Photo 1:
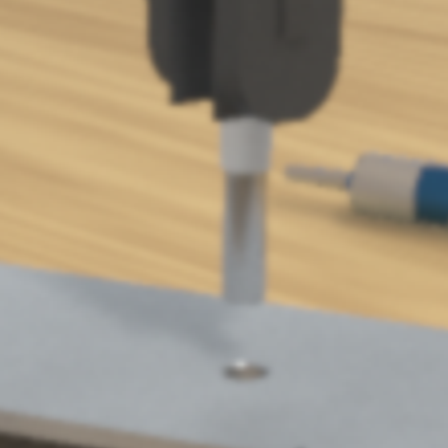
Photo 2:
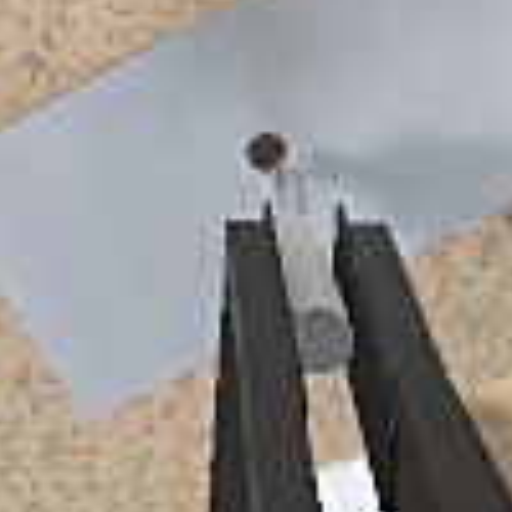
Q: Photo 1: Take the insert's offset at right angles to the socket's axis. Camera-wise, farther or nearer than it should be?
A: Farther
